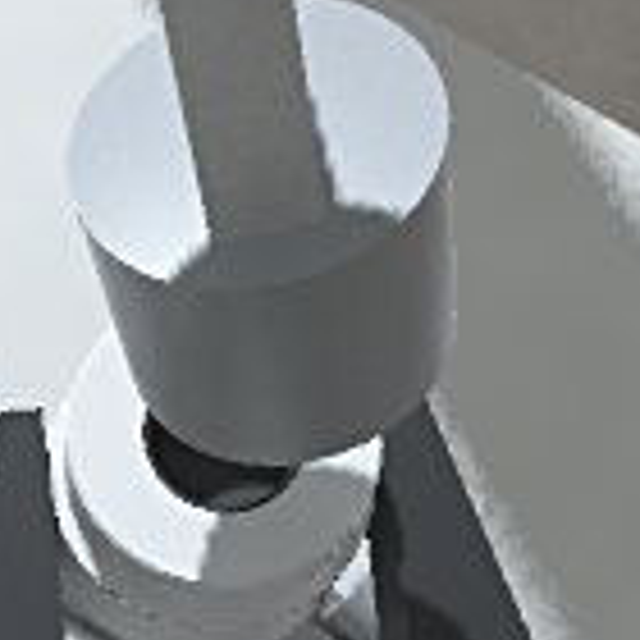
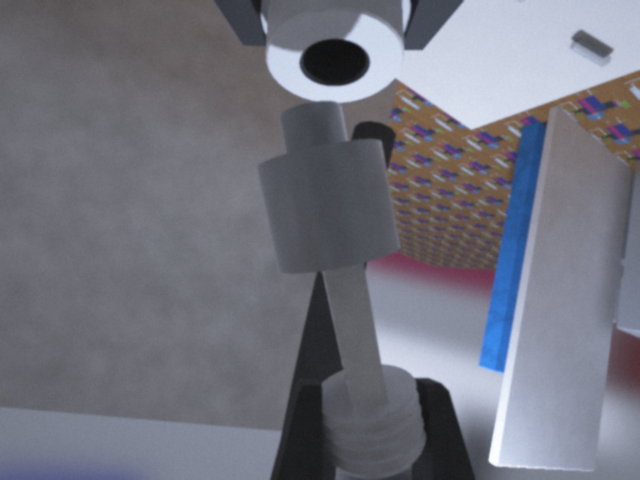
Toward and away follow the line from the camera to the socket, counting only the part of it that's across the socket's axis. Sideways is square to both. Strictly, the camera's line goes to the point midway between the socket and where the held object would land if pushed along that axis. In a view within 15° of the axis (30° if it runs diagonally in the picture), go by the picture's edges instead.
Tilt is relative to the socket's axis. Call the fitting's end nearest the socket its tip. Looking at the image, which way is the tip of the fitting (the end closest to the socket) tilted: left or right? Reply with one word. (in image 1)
right
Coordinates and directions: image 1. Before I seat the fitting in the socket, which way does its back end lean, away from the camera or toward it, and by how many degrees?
Away from the camera, by 9 degrees.
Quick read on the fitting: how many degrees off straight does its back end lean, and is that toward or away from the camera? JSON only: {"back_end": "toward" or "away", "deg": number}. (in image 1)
{"back_end": "away", "deg": 9}
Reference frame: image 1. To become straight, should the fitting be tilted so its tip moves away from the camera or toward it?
It should be tilted so its tip moves away from the camera.
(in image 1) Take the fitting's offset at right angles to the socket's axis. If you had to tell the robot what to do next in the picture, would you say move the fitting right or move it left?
I'd say move it left.
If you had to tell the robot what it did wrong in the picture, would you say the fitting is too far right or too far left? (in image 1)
I'd say it's too far right.
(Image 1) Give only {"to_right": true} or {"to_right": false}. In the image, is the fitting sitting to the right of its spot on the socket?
{"to_right": true}
